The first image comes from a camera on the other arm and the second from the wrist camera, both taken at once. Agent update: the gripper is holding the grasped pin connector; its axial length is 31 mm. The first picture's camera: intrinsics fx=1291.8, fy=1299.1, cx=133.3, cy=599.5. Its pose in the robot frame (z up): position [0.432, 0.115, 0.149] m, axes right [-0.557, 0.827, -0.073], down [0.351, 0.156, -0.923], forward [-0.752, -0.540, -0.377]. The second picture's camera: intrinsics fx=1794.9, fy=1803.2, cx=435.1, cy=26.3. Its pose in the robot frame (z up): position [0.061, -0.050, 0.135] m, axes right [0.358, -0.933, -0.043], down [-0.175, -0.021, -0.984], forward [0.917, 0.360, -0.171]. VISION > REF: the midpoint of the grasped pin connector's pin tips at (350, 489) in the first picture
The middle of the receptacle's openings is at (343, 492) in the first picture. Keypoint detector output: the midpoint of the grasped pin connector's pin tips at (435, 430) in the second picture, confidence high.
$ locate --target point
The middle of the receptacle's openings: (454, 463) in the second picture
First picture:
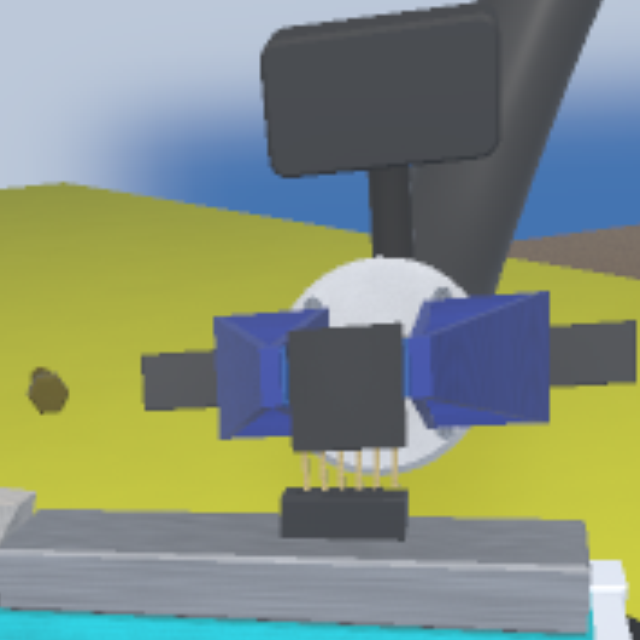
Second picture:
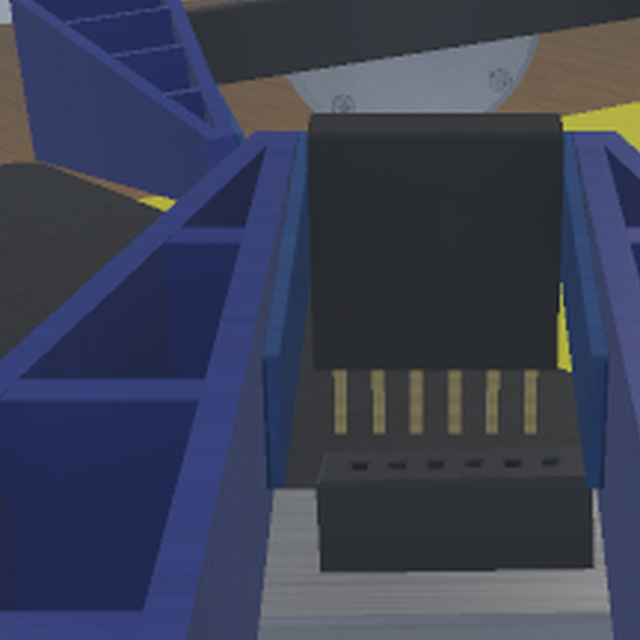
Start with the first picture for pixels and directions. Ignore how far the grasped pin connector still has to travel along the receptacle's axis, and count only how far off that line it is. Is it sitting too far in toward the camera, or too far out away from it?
Too far in toward the camera
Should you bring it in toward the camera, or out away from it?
Out away from it
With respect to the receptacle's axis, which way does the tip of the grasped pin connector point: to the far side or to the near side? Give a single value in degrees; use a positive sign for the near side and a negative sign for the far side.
12
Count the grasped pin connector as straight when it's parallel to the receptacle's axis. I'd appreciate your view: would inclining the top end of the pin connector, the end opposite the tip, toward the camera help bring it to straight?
Yes
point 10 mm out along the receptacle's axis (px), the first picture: (343, 444)
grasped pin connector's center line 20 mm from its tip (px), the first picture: (347, 386)
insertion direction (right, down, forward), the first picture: [0.07, 0.92, 0.38]
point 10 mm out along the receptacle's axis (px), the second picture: (450, 358)
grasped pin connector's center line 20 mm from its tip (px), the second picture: (435, 239)
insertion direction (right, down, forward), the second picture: [0.04, 0.98, 0.17]
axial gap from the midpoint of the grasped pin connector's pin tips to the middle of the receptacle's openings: 1.9 mm
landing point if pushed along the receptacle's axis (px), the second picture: (436, 449)
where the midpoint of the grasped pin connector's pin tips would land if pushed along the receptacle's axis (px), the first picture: (350, 497)
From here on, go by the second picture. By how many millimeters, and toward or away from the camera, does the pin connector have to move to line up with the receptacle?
3.5 mm toward the camera.
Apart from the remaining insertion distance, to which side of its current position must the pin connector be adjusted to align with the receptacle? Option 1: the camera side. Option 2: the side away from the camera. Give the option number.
1
